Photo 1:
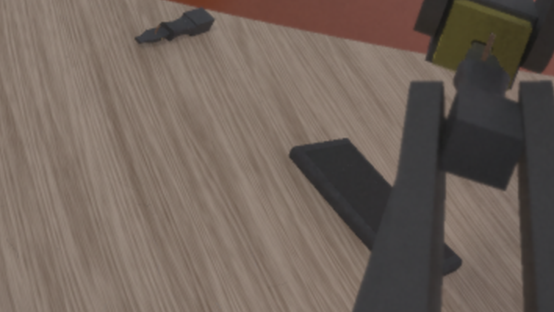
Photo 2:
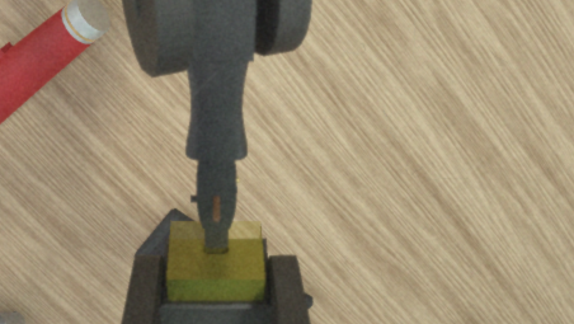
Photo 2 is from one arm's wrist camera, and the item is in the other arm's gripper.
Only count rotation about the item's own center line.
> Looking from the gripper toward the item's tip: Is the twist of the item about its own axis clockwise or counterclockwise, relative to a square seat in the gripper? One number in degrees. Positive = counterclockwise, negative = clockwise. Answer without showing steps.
-20

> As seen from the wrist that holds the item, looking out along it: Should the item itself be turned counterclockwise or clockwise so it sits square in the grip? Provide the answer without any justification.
Counterclockwise

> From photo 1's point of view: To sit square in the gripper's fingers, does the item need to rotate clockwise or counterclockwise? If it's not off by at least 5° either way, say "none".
Counterclockwise

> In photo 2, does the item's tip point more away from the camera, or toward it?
Away

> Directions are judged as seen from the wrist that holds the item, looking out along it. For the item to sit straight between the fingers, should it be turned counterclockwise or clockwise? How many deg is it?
Counterclockwise, 20°
